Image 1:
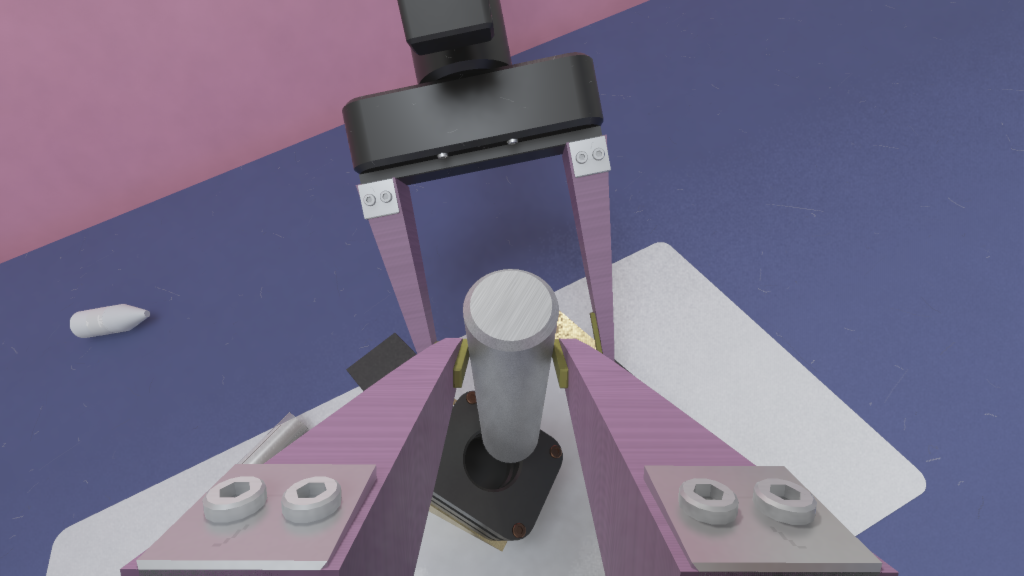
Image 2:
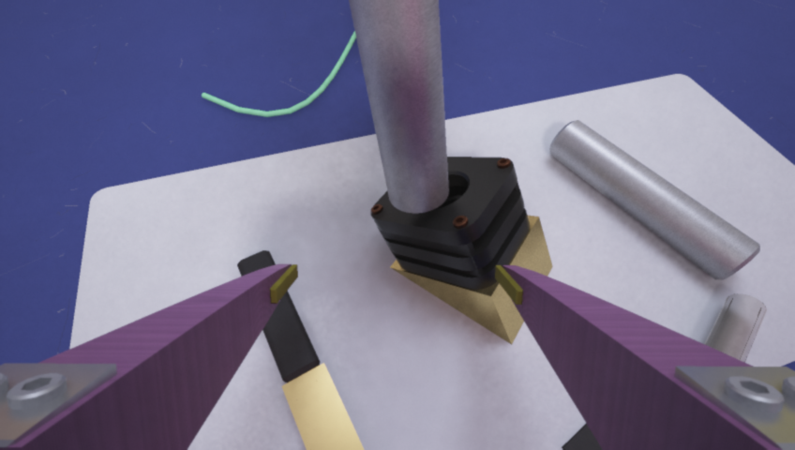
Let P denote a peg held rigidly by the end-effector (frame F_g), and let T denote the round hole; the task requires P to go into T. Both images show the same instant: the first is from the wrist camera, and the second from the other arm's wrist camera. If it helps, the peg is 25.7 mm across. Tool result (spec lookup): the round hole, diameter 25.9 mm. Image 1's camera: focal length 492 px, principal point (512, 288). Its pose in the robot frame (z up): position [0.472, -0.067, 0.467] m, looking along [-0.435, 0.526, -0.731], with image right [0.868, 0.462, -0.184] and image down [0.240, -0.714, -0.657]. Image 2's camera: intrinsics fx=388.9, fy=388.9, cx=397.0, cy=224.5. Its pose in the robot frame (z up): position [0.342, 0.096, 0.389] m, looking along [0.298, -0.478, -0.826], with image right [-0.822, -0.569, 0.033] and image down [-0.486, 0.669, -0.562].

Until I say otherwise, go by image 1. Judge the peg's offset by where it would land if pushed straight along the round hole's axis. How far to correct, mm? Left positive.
6.3 mm
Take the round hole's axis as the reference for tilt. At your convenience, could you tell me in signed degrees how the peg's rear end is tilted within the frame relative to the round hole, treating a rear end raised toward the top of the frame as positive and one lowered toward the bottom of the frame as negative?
+6°
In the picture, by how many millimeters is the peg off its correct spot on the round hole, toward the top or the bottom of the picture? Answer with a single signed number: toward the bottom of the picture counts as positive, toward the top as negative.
-9.8 mm
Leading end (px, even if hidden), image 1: (510, 435)
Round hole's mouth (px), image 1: (493, 458)
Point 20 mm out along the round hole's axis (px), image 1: (505, 451)
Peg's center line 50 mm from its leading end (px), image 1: (510, 394)
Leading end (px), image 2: (418, 195)
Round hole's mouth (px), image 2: (439, 189)
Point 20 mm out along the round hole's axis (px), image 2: (423, 152)
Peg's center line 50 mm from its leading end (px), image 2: (404, 85)
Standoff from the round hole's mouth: 6.1 mm
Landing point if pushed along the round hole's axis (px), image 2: (423, 206)
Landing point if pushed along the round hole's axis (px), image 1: (506, 437)
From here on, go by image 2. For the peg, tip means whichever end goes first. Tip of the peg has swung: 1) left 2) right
1
